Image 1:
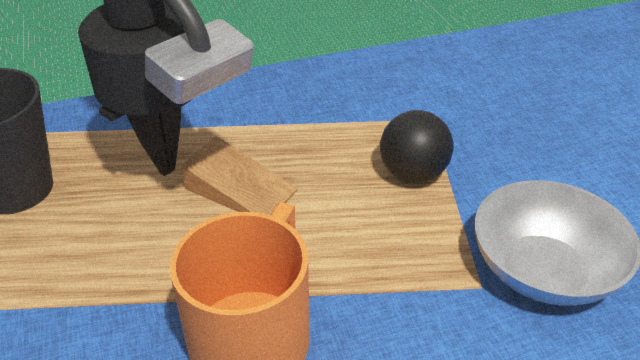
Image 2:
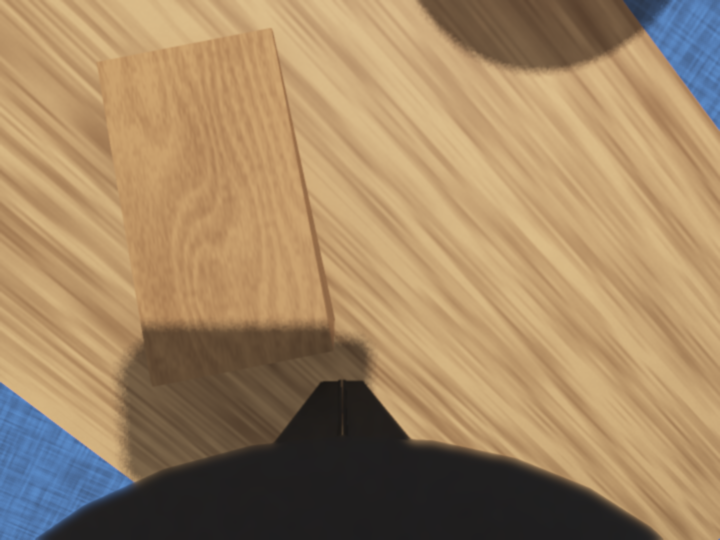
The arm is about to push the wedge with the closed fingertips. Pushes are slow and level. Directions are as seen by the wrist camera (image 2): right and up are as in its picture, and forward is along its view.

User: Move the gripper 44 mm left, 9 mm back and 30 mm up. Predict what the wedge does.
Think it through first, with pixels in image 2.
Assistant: The push goes from (342, 386) to (186, 289).
In image 2, it goes mostly left.
The center of mass is at (229, 242).
The push's line passes below the center of mass.
Pushing left, below the center of mass, turns it clockwise.
Answer: It slides, and turns clockwise by about 15° (seen from above).
